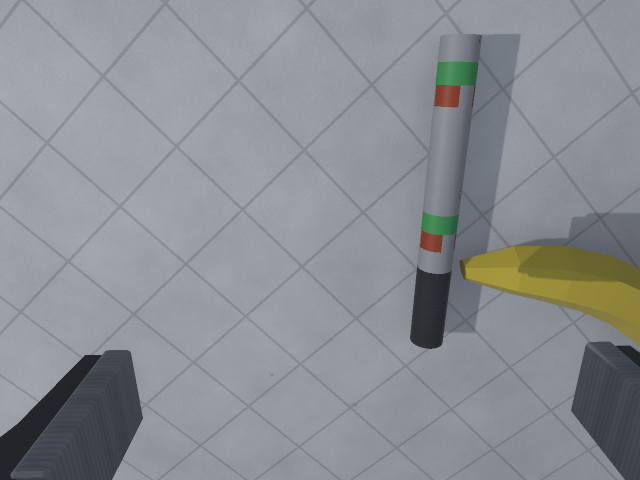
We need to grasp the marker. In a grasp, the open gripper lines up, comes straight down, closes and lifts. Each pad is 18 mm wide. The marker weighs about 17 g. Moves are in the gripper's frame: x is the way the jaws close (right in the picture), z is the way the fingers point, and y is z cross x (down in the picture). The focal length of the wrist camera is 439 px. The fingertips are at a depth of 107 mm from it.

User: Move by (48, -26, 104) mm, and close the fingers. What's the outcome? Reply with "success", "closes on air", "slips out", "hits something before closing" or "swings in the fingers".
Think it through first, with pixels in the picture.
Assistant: Open fingertips: (323, 182) and (562, 179)
Their height above the table: 7 mm
Way in: clear.
The fingers overlap it by 9 mm from their tips.
Width at the pads: 16 mm
Once gripped, the pads press on it head-on.
Weight: about 17 g
Center of mass: (441, 206), 12 mm horizontally from the middle of where it's gripped
The pads can hold that.
Answer: success

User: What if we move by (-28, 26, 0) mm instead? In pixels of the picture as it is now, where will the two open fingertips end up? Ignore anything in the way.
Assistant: (44, 470) and (451, 462)

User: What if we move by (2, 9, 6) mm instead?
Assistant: (158, 399) and (565, 391)

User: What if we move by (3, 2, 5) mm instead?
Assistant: (158, 377) and (574, 369)

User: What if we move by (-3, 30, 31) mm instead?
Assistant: (176, 399) and (497, 393)

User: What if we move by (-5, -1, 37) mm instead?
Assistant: (163, 307) and (496, 301)
